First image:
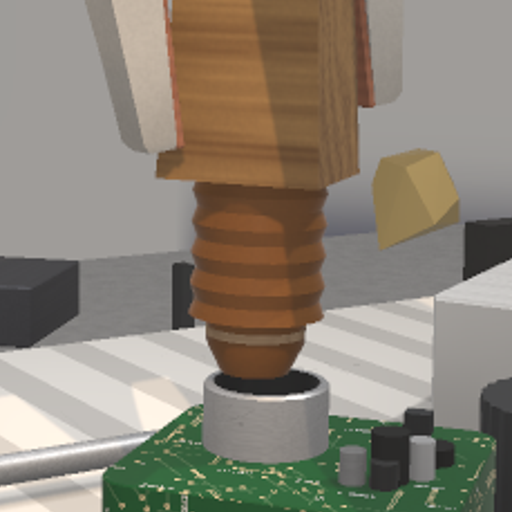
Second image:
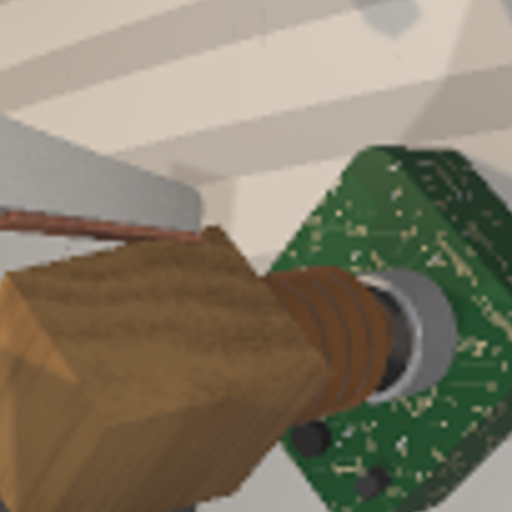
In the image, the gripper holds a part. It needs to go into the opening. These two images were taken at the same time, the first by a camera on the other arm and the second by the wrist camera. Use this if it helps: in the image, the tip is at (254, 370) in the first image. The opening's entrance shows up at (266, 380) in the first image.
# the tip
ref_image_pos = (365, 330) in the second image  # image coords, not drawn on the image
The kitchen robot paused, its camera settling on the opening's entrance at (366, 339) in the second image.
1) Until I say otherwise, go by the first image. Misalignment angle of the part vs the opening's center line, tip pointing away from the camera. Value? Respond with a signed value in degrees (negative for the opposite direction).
0
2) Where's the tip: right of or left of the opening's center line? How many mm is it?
left, 2.1 mm
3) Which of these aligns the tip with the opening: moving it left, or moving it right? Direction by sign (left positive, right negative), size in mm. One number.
-2.1
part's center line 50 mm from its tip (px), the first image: (264, 64)
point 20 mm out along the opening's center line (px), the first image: (269, 259)
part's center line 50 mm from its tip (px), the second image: (128, 385)
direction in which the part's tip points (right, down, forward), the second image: [0.54, -0.17, 0.82]
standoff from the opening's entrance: 1.7 mm
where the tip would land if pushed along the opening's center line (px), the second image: (371, 328)
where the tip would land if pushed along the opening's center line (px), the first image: (254, 380)
